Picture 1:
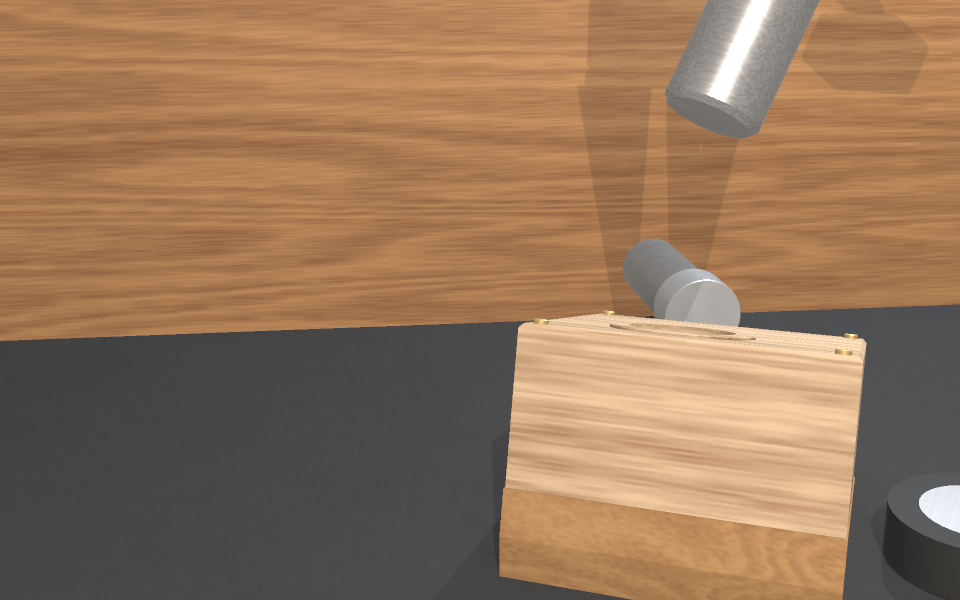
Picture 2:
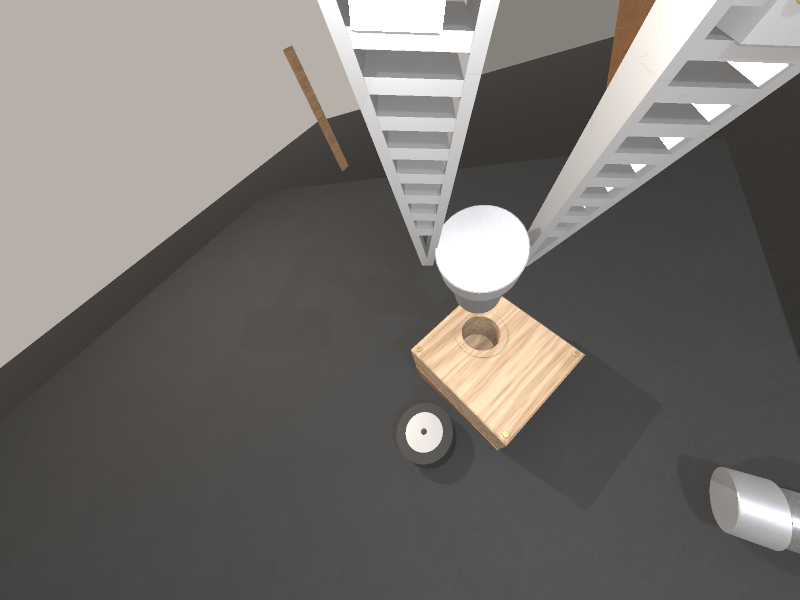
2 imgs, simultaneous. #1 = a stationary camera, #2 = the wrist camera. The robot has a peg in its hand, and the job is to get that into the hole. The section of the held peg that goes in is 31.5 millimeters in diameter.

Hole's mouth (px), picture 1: (682, 329)
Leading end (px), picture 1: (708, 117)
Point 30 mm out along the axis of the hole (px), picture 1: (690, 235)
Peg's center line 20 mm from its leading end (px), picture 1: (735, 60)
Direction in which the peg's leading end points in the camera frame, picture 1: [-0.42, 0.90, -0.04]
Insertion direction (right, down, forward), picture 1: [-0.08, 1.00, 0.05]
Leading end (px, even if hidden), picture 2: (477, 291)
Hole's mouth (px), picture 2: (480, 332)
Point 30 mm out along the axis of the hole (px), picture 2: (483, 317)
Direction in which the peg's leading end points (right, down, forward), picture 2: [0.25, 0.16, 0.95]
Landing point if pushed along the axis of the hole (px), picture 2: (472, 330)
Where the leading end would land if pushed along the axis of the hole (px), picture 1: (689, 331)

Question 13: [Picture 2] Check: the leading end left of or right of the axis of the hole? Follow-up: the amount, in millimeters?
7.7 mm left

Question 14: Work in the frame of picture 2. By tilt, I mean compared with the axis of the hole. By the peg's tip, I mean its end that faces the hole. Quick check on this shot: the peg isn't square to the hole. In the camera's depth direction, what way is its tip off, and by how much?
Away from the camera, 21.1°

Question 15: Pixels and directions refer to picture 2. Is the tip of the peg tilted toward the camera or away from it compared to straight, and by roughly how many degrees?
Away from the camera, 21.1°

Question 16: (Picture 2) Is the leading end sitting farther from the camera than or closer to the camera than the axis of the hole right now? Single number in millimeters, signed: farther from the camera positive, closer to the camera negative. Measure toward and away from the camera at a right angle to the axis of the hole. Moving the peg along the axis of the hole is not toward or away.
0.7
